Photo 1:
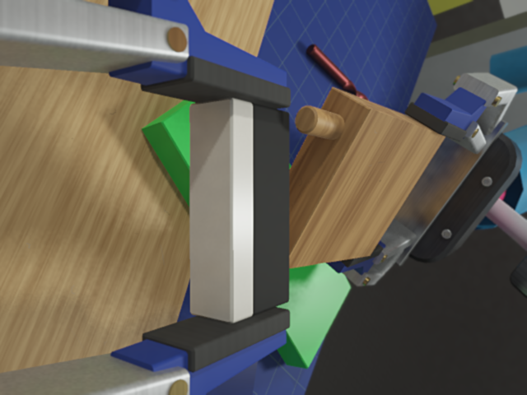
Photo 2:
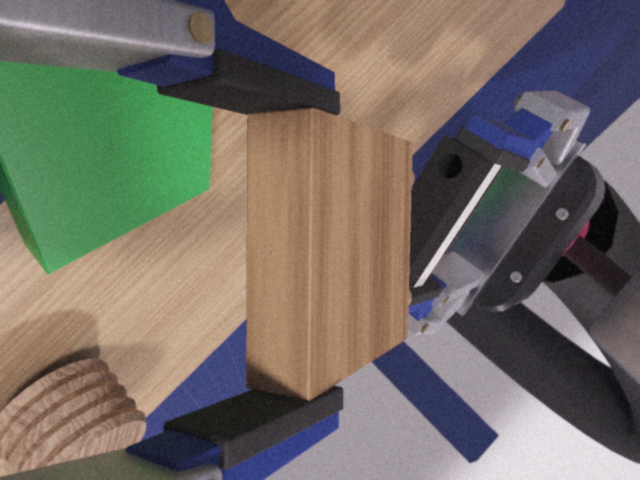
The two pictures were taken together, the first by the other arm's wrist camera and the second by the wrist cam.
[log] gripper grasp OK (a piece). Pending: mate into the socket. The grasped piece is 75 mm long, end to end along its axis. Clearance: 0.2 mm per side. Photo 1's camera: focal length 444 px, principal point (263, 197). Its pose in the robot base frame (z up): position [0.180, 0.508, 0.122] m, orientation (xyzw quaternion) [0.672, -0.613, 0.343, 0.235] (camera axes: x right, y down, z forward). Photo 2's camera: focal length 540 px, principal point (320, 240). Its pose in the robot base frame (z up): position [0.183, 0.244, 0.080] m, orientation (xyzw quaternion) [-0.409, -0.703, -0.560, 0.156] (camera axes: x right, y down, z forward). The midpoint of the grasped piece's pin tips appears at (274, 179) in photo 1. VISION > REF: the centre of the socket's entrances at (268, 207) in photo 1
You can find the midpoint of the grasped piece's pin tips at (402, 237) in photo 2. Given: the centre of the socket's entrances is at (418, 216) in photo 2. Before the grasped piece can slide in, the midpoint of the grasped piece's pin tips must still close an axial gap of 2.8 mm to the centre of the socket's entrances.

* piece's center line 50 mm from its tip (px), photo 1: (361, 186)
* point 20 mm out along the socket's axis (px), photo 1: (305, 204)
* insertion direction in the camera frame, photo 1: [-0.59, 0.02, -0.81]
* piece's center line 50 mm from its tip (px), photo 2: (332, 247)
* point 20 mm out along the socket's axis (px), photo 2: (390, 216)
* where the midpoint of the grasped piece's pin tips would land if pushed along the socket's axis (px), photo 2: (405, 237)
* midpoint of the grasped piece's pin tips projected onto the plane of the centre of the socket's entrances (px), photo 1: (268, 179)
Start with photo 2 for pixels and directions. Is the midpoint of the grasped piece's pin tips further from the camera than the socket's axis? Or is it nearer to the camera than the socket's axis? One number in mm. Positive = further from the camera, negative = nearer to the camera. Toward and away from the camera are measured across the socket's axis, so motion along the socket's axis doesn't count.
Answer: 4.4
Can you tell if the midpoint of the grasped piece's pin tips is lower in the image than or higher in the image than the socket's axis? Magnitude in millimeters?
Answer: lower, 6.5 mm
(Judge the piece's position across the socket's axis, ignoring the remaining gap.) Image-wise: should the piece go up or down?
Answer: Up
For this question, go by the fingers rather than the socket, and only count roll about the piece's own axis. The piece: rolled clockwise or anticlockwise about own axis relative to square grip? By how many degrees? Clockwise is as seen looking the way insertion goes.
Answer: clockwise, 2.4°
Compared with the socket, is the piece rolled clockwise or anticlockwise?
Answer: anticlockwise
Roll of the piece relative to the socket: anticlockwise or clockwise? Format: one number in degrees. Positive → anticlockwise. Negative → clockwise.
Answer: 32.2
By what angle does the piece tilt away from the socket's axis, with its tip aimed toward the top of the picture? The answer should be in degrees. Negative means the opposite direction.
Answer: 1.1
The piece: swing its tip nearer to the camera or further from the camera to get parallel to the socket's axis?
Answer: nearer
